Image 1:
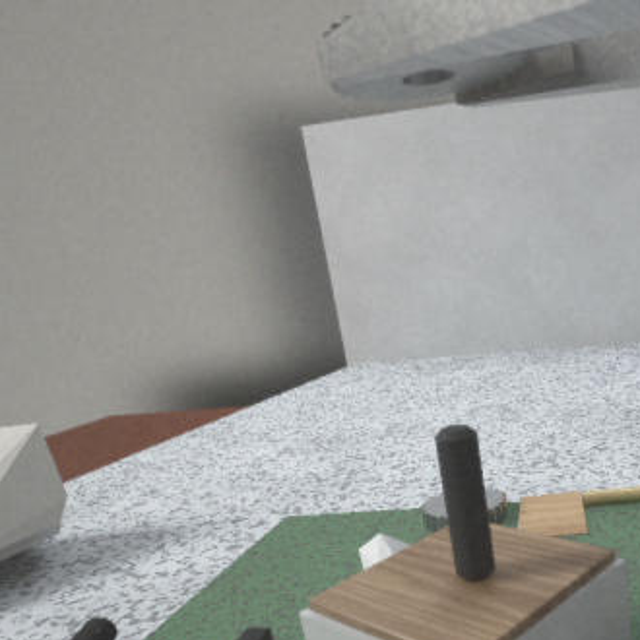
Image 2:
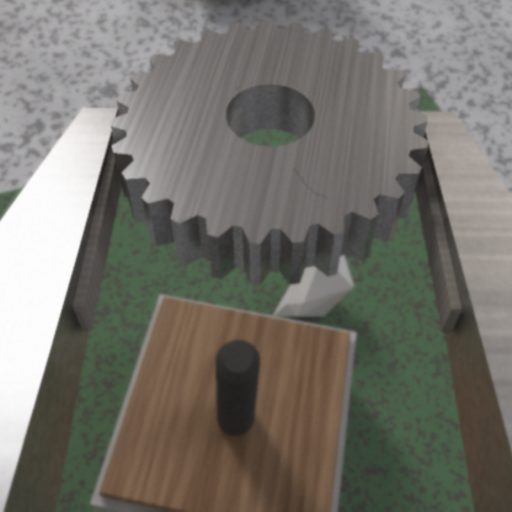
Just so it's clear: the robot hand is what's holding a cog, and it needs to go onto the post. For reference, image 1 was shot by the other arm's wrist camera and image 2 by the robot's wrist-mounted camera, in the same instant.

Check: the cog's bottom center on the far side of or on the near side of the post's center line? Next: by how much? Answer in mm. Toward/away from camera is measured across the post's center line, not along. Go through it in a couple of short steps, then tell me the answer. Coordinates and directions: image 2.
Image 2: bottom at (269, 158), post at (238, 357)
Image 1: bottom at (429, 78), post at (454, 428)
Let g be the gap along the axis, d the offset away from image 2's camera, and s the offset to the right in image 2
s ≈ 3.8 mm
In image 2 it looks 29.0 mm out along the axis: 0.4 g + 0.92 d - 0.03 s = 29.0
In image 1 it looks 81.4 mm out along the axis: 0.97 g + 0.15 d + 0.19 s = 81.4
Solving: g = 83.9 mm, d = -4.8 mm
=> 4.8 mm to the near side

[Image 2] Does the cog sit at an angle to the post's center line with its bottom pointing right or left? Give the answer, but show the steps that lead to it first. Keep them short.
Bottom at (269, 158)
10 mm back along its center line: (270, 110)
If it were straight, that would be at (273, 112)
The difference has a component of 3.1 px left
At about 7.11 px/mm, that's 3.1 / 7.11 = 0.4 mm
Its upper end leans asin(0.4 / 10) = 2° that way, so its bottom points right
=> right

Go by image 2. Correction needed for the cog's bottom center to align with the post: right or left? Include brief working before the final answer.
Bottom at (269, 158), post at (238, 357)
Gap along the axis ≈ 83.7 mm
Pushed straight on, it lands at (251, 375)
Its miss has a component of 15.0 px right
Scale that way ≈ 3.98 px/mm
Offset = 15.0 / 3.98 = 3.8 mm
=> left
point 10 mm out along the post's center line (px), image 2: (238, 340)
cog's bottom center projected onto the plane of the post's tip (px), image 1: (476, 424)
